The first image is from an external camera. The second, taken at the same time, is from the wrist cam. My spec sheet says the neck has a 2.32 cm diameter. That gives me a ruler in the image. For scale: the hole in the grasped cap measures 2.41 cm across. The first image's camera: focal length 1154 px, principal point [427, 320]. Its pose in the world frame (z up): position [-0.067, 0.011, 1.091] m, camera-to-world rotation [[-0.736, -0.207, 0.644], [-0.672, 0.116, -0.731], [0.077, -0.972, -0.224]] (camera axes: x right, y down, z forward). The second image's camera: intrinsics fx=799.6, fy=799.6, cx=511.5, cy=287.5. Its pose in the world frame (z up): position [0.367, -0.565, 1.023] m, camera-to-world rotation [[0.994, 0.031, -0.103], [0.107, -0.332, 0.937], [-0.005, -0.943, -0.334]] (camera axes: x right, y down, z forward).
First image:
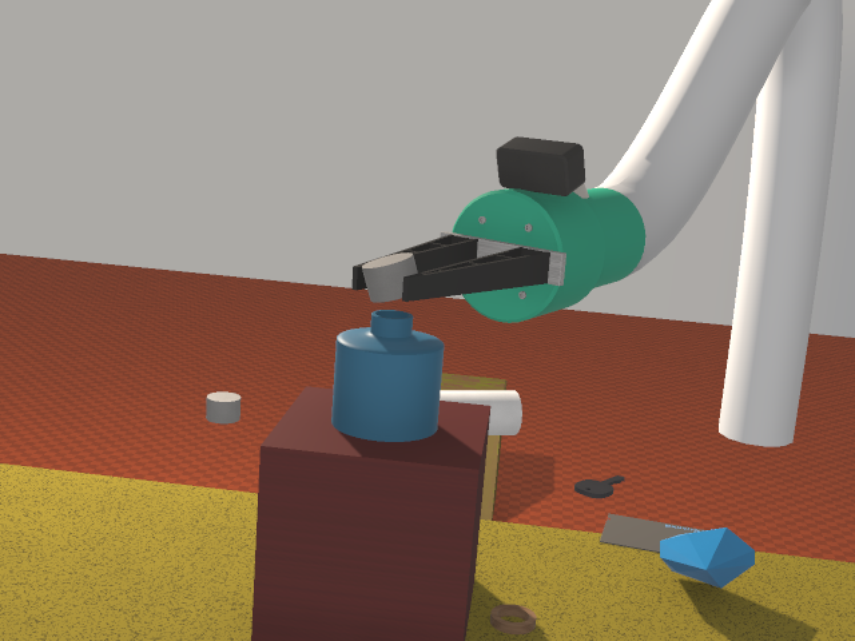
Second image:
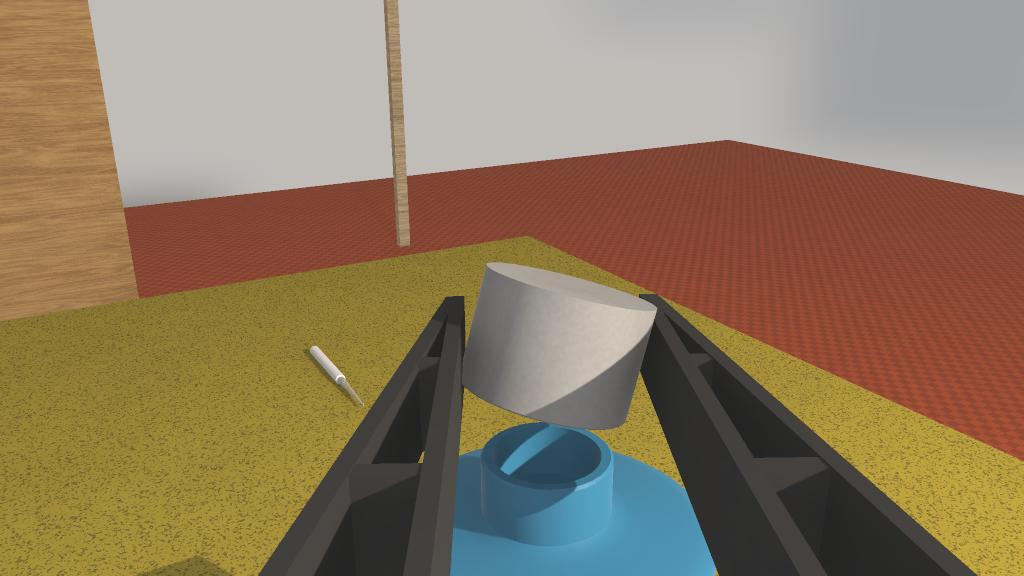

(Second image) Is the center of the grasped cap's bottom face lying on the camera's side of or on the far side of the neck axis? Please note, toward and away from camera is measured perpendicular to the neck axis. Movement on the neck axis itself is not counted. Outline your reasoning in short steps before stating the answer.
The second image: bottom at [542, 397], neck at [546, 453]
The first image: bottom at [396, 294], neck at [392, 314]
Let g be the gap along the axis, d the offset away from the second image's camera, and s the offset to the right in the second image
s ≈ -0.9 mm
In the second image it looks 9.3 mm out along the axis: 0.86 g + 0.52 d = 9.3
In the first image it looks 11.1 mm out along the axis: 0.98 g - 0.17 d + 0.14 s = 11.1
Solving: g = 11.3 mm, d = -0.8 mm
Answer: camera's side

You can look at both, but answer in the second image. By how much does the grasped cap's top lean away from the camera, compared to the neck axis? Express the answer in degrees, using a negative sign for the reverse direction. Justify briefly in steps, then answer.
If it were straight, the grasped cap would be seen about 63° from end-on
It's seen about 75° from end-on
Its top leans 75 - 63 = 12° away from the camera, so its bottom points towards the camera
Answer: +12
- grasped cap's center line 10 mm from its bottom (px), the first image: [391, 277]
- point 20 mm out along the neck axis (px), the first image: [395, 279]
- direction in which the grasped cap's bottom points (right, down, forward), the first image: [0.24, 0.94, 0.23]
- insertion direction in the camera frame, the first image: [-0.08, 0.97, 0.22]
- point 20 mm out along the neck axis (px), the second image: [548, 348]
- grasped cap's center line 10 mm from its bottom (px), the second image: [556, 340]
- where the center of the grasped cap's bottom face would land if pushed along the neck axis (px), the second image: [541, 455]
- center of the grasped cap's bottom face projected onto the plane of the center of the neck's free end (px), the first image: [394, 314]
